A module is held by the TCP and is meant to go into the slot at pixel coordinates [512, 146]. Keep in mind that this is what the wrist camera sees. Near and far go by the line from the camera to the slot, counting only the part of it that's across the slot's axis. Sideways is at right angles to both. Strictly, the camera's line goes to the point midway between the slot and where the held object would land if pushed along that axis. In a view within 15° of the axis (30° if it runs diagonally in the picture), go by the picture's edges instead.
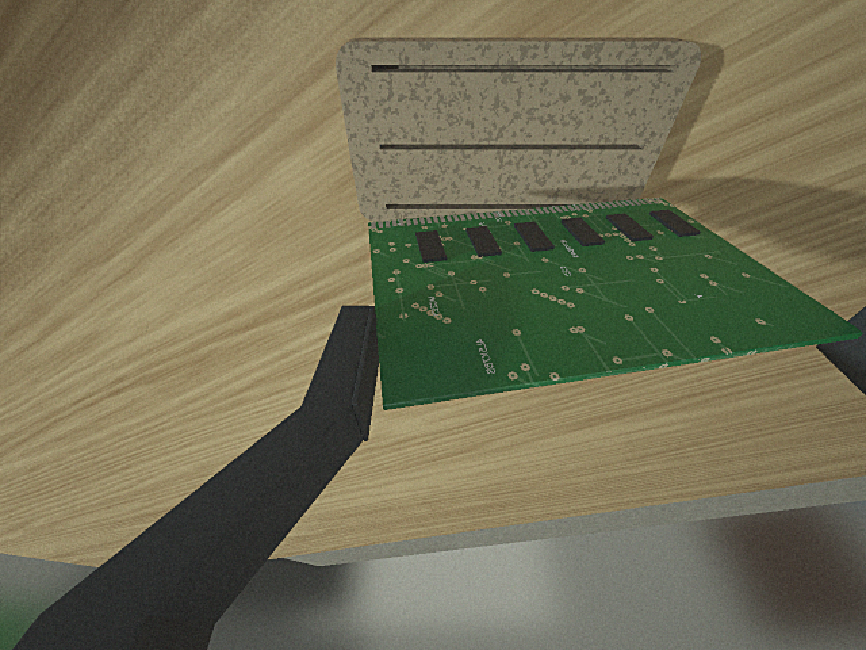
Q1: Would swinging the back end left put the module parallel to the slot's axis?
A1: yes
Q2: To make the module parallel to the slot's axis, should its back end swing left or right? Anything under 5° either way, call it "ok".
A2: left
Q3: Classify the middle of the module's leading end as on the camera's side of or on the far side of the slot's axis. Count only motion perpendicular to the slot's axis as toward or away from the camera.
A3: far side
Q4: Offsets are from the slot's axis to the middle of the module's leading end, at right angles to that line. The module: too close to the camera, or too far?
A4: Too far
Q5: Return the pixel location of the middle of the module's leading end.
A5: [521, 211]
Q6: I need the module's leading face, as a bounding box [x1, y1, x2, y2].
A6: [376, 197, 654, 226]
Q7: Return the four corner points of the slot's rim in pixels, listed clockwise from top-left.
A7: [385, 143], [639, 143], [637, 149], [385, 149]
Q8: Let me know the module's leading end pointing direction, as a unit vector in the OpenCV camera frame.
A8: [-0.17, -0.69, 0.70]
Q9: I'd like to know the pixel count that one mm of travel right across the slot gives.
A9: 3.1
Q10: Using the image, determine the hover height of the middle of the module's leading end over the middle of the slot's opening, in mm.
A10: 31.3 mm
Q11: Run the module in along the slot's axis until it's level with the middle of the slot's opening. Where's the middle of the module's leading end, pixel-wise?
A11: [506, 170]
